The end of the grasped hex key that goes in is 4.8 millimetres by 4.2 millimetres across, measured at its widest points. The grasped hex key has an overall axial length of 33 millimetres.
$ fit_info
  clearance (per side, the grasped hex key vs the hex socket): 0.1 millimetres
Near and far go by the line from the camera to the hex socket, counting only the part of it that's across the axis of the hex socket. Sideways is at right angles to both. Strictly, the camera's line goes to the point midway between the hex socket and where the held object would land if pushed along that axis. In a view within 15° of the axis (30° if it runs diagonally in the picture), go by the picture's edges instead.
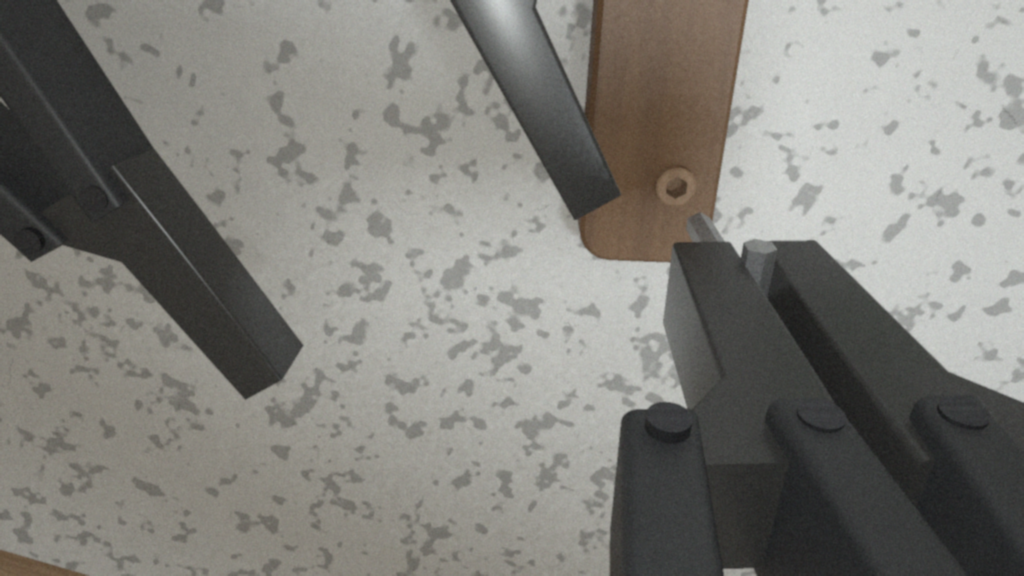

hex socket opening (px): (676,187)
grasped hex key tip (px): (697,223)
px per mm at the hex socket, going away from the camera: 4.3
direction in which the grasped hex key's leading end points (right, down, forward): [-0.03, -0.50, 0.86]
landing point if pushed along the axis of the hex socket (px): (676,187)

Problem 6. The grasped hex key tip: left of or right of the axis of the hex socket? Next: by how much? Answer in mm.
0 mm

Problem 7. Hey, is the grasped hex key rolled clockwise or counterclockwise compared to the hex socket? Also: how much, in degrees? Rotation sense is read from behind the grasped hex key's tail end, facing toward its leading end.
counterclockwise, 2 degrees

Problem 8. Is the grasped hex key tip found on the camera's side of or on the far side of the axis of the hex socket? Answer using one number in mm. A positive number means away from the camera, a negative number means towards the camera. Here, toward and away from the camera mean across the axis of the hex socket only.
0

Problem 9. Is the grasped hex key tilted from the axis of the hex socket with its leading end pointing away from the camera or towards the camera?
towards

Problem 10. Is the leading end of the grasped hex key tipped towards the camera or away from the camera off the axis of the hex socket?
towards
